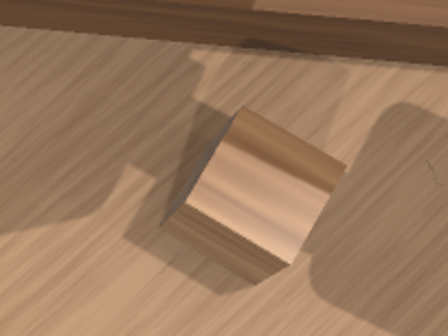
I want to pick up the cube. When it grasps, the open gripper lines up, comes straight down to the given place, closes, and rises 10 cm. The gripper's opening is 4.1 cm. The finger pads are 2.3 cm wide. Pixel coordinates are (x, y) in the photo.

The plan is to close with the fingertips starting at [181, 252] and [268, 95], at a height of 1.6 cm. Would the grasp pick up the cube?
Yes.
